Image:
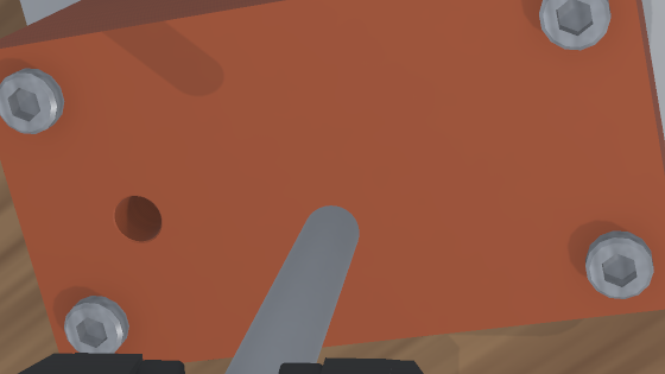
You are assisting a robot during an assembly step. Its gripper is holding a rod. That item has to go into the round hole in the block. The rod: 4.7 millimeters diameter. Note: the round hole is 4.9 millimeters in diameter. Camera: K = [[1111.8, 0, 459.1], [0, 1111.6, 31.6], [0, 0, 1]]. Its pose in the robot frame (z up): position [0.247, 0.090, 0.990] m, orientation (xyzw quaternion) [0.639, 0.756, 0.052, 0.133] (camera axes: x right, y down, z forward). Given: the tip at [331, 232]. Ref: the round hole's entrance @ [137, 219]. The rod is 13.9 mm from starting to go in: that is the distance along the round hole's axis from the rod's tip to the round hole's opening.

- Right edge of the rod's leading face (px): [359, 233]
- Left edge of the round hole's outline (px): [114, 218]
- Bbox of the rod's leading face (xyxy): [303, 205, 359, 259]
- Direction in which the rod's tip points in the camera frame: [0.01, -0.10, 0.99]
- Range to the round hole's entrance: 11.8 cm
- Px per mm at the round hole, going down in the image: 9.3
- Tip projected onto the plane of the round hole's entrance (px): [366, 171]
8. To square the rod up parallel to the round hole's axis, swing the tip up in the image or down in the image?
Up
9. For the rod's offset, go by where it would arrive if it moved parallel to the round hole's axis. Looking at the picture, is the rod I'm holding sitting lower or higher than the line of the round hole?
higher
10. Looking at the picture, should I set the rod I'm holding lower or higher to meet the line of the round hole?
lower
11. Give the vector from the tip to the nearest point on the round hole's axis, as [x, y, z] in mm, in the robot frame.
[9.8, -22.4, 0.0]
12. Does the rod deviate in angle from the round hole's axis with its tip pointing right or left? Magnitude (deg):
7° left
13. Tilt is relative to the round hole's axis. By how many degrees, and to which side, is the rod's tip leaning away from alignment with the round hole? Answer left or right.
7 degrees, left
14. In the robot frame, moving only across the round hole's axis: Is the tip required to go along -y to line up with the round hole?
Yes
